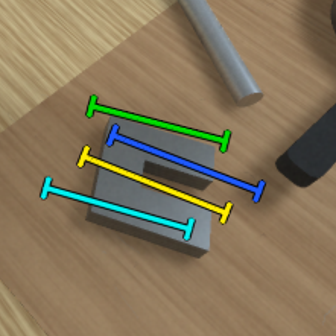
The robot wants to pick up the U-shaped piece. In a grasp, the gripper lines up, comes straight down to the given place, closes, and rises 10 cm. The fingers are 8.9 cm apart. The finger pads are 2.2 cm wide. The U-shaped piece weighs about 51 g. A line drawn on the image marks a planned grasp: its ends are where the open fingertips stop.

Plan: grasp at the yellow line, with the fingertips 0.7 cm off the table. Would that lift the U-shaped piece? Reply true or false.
true
